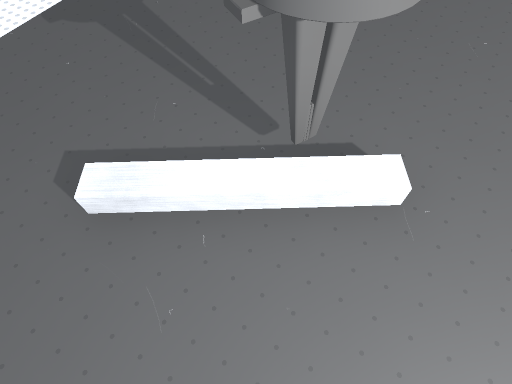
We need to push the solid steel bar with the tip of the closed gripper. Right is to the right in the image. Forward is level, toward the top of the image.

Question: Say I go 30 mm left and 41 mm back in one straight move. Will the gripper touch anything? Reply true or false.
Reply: true
